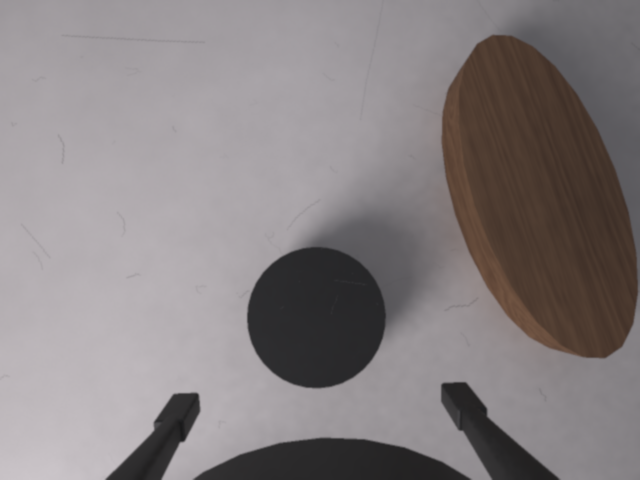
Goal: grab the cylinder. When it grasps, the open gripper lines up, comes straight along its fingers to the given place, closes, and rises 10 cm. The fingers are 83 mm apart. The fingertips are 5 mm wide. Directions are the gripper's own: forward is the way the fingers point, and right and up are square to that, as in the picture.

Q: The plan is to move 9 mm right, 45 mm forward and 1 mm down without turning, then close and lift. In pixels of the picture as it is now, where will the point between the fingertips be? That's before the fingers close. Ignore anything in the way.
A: (338, 343)

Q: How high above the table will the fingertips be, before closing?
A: 23 mm

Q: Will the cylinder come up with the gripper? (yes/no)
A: no

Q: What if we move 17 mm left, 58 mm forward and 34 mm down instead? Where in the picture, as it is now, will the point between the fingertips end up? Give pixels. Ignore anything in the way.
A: (287, 396)

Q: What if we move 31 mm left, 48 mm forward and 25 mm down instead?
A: (256, 391)
